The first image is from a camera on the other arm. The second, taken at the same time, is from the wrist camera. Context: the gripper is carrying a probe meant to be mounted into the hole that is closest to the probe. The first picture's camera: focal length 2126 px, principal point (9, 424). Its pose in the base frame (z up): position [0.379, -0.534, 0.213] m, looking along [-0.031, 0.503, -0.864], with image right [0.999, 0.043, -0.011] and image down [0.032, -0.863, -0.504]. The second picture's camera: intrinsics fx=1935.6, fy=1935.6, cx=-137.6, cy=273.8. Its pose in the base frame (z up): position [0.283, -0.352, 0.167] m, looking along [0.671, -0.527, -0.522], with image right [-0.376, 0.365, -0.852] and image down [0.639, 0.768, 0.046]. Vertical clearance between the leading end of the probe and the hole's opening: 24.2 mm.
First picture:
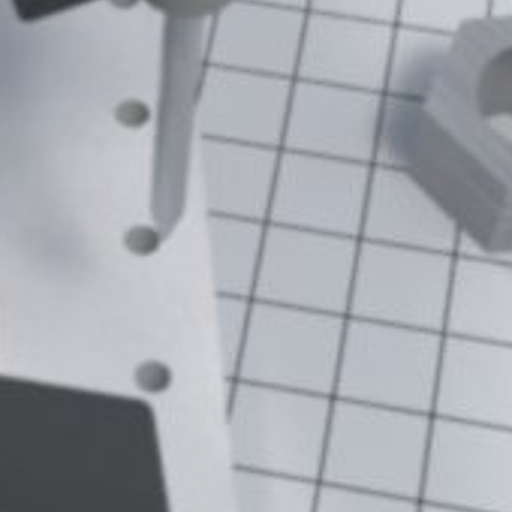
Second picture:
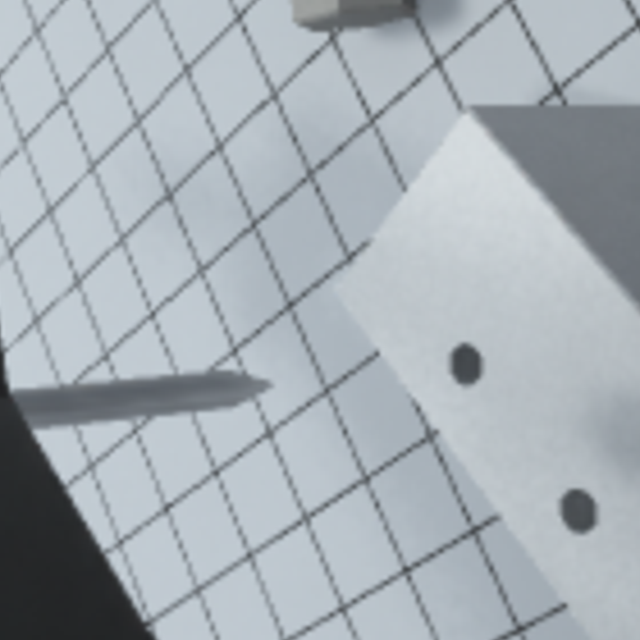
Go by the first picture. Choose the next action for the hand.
It's lined up and straight, so push it straight in.
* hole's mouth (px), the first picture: (152, 376)
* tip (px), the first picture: (164, 239)
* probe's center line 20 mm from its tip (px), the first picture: (176, 102)
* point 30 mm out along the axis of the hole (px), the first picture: (168, 202)
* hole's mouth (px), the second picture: (465, 364)
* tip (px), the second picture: (271, 384)
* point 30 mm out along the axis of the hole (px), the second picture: (219, 390)
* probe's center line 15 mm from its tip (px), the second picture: (134, 398)
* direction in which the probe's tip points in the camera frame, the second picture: [0.85, -0.05, 0.52]
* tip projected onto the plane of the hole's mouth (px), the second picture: (466, 364)
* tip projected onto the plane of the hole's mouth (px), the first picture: (152, 376)
